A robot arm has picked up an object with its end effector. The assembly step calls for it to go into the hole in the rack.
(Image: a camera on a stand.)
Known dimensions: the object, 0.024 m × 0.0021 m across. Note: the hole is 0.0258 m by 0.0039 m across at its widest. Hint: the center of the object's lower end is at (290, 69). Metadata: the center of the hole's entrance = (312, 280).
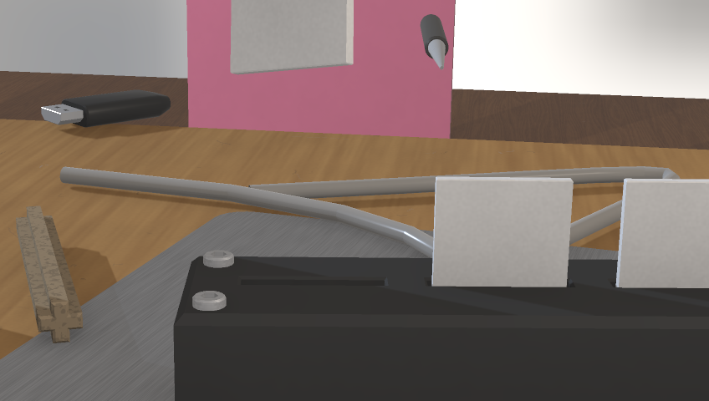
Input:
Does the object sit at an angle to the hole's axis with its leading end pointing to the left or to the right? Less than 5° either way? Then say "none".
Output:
none
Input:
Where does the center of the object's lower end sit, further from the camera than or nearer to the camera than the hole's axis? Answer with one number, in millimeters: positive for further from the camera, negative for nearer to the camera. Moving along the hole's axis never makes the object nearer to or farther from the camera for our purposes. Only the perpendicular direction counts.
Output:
-2.5
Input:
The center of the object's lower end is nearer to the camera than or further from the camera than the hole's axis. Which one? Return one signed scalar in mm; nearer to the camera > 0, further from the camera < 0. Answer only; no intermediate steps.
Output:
2.5
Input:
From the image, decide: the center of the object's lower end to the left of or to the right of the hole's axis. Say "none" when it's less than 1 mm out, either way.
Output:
left
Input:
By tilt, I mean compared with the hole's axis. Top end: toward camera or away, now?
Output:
away
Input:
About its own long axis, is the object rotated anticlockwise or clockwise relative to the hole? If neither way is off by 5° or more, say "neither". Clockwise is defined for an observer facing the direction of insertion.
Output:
clockwise
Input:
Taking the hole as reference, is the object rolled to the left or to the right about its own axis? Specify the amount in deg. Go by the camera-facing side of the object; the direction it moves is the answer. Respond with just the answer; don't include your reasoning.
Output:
left, 35°
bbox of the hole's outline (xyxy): [240, 276, 385, 284]
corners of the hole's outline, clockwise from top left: (241, 276), (384, 277), (385, 284), (240, 283)
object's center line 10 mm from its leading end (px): (290, 10)
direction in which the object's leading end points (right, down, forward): [-0.01, 1.00, -0.04]
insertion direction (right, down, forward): [-0.02, 0.96, 0.27]
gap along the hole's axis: 38.6 mm
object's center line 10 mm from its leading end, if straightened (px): (290, 10)
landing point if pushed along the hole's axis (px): (289, 285)
